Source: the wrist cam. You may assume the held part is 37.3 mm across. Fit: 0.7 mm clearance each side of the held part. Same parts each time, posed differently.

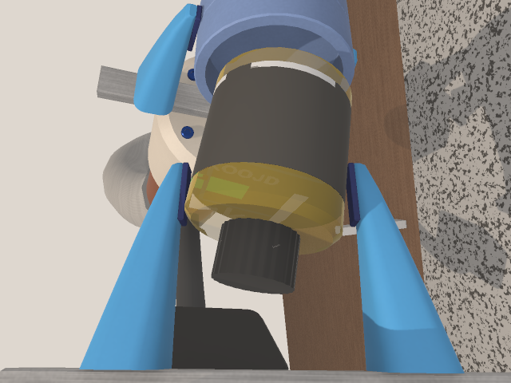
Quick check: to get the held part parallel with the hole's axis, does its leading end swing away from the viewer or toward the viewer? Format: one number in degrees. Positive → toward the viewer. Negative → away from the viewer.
1.1

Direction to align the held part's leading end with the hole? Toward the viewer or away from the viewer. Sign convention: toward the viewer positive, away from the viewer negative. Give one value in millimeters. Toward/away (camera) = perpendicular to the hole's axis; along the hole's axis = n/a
0.2
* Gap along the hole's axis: 4.6 mm

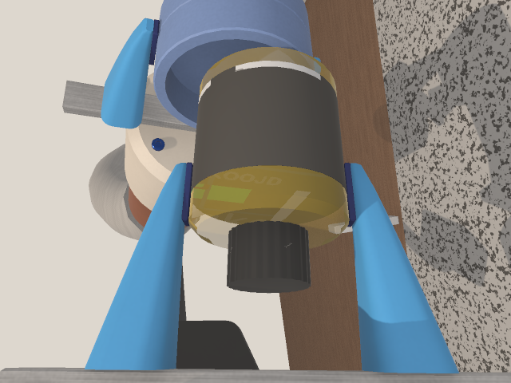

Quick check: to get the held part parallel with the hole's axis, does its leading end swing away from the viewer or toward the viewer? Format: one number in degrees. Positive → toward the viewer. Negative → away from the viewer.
0.0

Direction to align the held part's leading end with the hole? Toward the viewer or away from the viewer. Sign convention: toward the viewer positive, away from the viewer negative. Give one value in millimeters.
-0.8
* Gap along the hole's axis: 0.8 mm

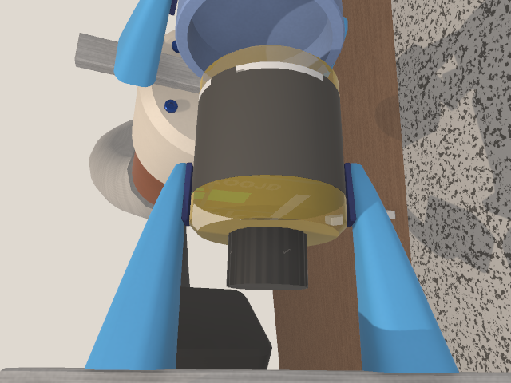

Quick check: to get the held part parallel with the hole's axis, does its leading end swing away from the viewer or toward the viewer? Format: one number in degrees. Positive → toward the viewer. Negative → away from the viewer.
-4.0

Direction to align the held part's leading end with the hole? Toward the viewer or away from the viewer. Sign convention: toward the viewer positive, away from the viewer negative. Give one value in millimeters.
5.4
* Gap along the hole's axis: 9.2 mm

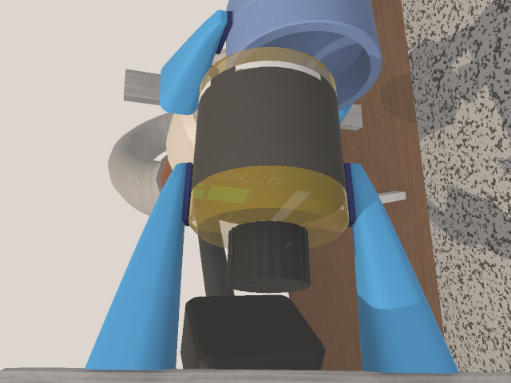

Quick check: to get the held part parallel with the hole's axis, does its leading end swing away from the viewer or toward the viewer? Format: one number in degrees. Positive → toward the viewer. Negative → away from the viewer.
3.7

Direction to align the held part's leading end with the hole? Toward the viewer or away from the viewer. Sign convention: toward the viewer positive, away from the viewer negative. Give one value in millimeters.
-5.3
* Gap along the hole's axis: 6.4 mm

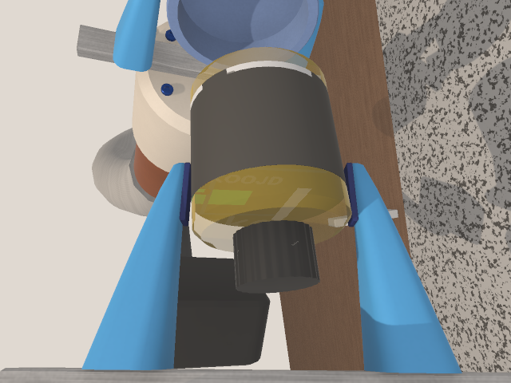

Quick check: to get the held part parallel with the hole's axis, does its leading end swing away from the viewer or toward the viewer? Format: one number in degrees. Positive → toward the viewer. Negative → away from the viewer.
0.0

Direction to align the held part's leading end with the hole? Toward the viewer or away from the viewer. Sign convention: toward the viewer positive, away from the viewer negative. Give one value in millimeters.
2.9
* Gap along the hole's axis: 24.5 mm
